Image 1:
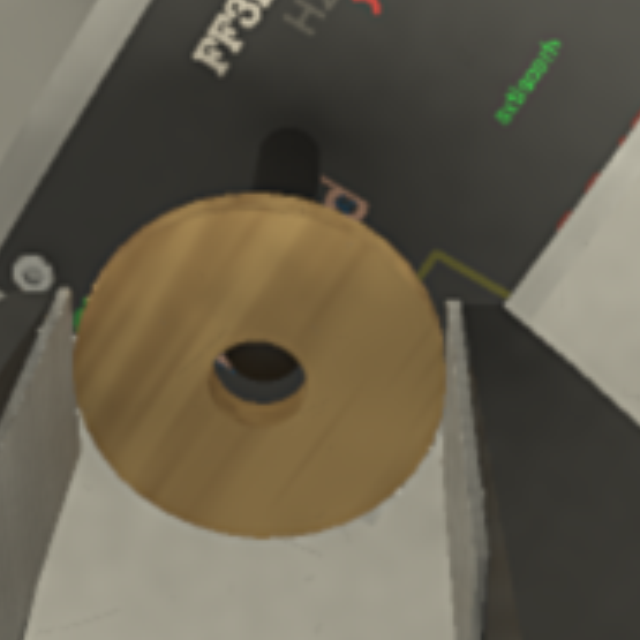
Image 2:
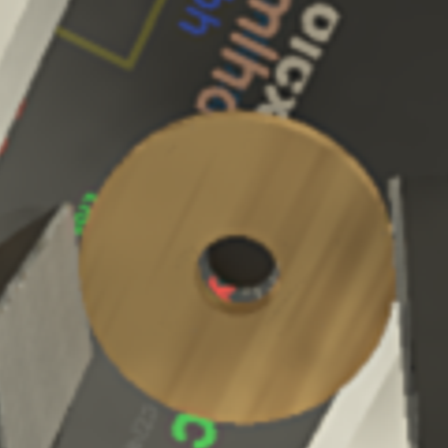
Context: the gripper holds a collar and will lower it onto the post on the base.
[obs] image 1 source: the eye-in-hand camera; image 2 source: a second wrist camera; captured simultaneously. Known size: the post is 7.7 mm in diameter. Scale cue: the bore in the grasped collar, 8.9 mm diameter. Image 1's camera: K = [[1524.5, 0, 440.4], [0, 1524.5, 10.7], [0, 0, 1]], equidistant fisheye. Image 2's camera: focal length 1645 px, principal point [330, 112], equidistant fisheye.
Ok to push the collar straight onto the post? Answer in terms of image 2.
Yes. It's lined up and straight, so slide it straight on.
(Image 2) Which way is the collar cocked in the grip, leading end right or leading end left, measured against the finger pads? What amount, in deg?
0°
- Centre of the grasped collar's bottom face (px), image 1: [261, 362]
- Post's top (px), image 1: [263, 345]
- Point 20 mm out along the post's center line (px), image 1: [248, 457]
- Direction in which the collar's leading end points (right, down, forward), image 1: [-0.04, -0.25, 0.97]
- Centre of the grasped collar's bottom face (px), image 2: [239, 263]
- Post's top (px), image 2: [242, 255]
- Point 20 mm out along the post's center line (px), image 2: [225, 316]
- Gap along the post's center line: 3.1 mm
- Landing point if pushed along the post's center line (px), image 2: [242, 254]
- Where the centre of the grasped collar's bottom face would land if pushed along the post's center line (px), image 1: [263, 346]
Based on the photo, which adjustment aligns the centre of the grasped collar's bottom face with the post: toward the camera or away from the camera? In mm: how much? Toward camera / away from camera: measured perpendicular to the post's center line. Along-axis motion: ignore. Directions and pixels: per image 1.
0.1 mm toward
